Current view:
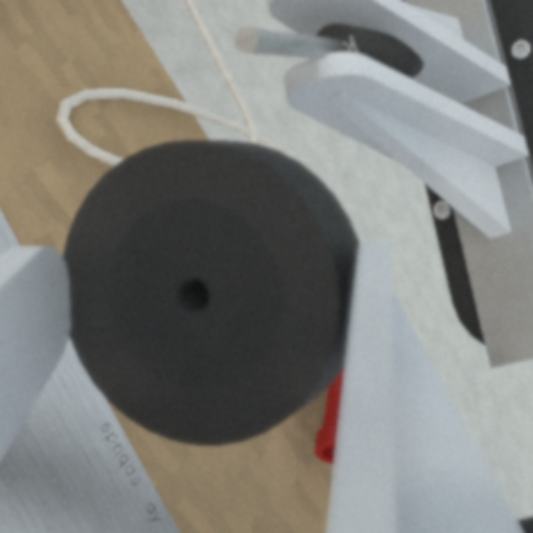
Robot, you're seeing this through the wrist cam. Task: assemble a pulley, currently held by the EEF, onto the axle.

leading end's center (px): (235, 282)
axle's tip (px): (246, 39)
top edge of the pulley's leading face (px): (210, 142)
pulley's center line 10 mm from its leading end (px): (200, 293)
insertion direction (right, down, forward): [0.25, -0.16, 0.96]
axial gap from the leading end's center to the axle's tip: 1 mm
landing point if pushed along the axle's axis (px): (239, 280)
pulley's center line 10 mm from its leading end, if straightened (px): (200, 298)
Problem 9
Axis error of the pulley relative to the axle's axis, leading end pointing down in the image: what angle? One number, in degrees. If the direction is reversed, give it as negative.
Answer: 4
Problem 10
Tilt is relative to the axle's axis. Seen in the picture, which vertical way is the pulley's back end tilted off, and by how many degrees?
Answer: Up, 4°
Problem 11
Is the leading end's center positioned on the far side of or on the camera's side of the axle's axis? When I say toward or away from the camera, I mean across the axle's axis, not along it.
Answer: far side
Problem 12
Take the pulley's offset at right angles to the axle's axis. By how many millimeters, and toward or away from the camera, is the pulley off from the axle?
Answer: 9 mm away from the camera.
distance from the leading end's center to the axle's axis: 35 mm
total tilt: 4°
